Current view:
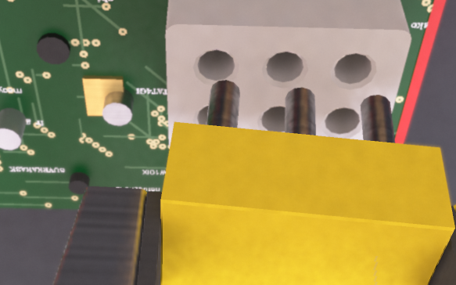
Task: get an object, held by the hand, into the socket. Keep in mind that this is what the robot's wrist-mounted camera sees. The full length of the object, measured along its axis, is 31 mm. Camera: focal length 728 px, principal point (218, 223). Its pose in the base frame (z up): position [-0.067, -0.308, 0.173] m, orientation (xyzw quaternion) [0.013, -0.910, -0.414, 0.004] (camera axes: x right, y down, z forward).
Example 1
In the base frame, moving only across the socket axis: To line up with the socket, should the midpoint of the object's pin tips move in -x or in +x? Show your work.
Move right ≈ -1.8 mm, along [-0.99, -0.17, 0.00]
Move away from the camera ≈ 3.5 mm, along [-0.17, 0.99, 0.00]
x: -1.8 × -0.99 + 3.5 × -0.17 = 1.2 mm
Answer: +x
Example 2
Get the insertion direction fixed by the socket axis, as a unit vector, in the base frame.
[0.00, 0.00, -1.00]
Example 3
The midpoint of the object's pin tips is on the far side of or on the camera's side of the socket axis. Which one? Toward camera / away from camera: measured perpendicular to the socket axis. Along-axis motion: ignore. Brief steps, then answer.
Leading end at (294, 127), socket at (281, 96)
Gap along the axis ≈ 12.5 mm
Pushed straight in, it lands at (290, 80)
Its miss has a component of 15.6 px towards the camera
Scale that way ≈ 4.44 px/mm
Offset = 15.6 / 4.44 = 3.5 mm
Answer: camera's side
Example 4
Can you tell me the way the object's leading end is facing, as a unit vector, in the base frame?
[-0.07, 0.00, -1.00]
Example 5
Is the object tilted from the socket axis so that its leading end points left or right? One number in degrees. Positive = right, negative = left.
4
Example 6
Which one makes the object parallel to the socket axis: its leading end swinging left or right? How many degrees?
left, 4°
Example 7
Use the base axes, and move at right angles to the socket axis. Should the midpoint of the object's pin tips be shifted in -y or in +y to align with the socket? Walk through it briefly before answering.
Move right ≈ -1.8 mm, along [-0.99, -0.17, 0.00]
Move away from the camera ≈ 3.5 mm, along [-0.17, 0.99, 0.00]
y: -1.8 × -0.17 + 3.5 × 0.99 = 3.8 mm
Answer: +y
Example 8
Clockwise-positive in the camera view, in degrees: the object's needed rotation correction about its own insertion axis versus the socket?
-2°
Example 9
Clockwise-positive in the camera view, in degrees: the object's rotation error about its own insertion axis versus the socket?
2°
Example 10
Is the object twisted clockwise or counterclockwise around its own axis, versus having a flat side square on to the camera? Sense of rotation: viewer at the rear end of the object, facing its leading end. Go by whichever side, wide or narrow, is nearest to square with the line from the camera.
clockwise
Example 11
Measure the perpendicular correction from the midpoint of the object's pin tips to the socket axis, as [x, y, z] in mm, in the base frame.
[1.2, 3.8, 0.0]
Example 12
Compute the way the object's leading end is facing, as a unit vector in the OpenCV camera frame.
[0.07, -0.75, 0.66]
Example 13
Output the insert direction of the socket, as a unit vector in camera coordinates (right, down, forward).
[0.00, -0.75, 0.66]
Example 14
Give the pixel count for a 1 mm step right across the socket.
5.6
